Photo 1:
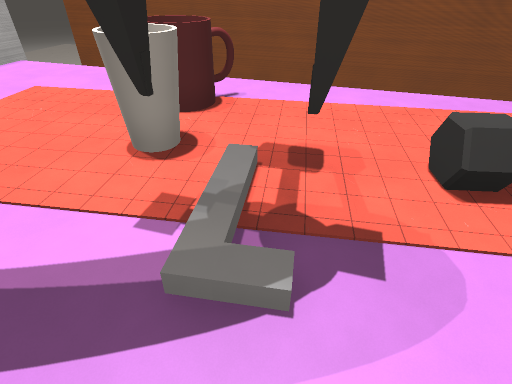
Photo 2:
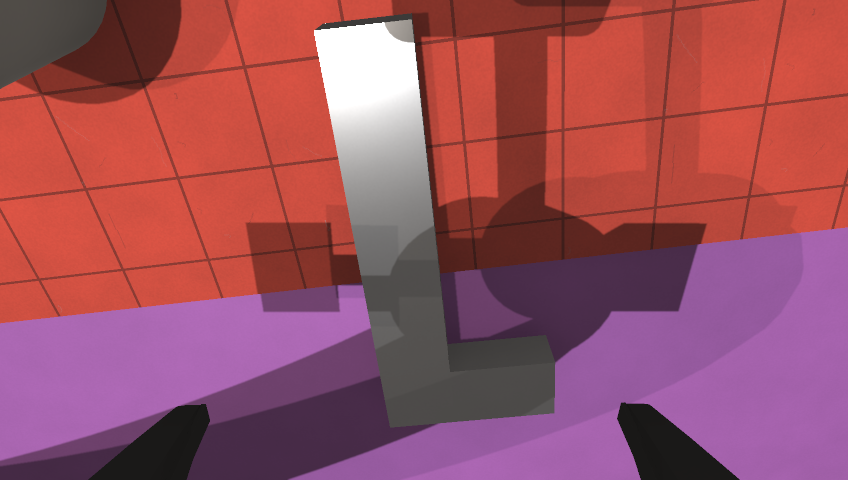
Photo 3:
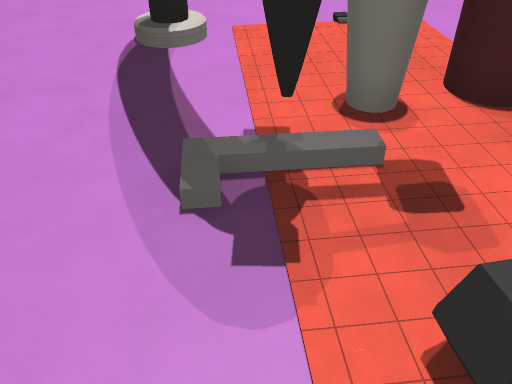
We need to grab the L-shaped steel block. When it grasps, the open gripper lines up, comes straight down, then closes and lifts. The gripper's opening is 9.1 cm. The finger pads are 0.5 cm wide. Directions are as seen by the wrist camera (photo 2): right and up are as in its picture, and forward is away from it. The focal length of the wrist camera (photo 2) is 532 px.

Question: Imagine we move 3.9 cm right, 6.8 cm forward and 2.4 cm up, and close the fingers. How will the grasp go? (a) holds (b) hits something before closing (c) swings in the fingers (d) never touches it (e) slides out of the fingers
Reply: b

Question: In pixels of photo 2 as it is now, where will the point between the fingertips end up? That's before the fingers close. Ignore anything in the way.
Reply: (530, 279)

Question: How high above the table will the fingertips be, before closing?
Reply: 0.6 cm

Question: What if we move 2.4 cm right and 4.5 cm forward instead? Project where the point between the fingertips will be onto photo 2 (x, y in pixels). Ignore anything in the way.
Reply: (495, 363)

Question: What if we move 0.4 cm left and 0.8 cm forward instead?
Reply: (398, 399)
